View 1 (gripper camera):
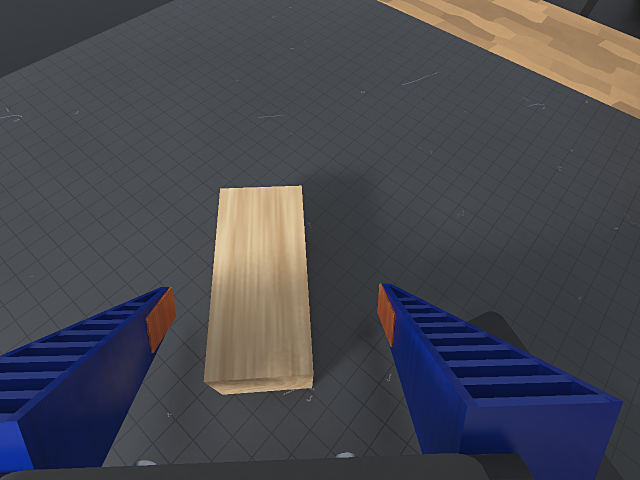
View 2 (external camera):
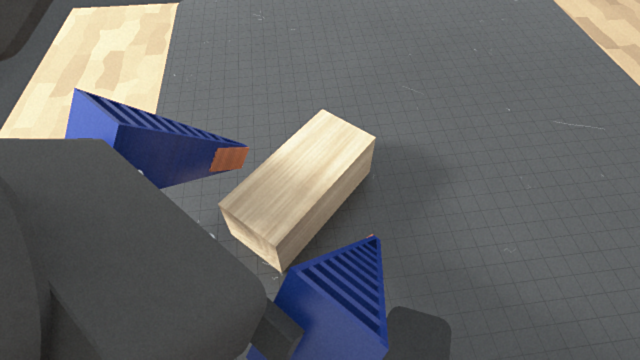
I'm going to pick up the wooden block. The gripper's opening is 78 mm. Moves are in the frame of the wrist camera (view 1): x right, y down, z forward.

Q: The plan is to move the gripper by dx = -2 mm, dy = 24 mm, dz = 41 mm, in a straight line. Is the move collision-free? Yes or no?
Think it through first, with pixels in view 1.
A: Path of the gripper's tip: (277, 300) to (284, 334)
Height above the table: 19 mm to -29 mm
After 15 mm, a finger hits the table at (180, 327).
Answer: No
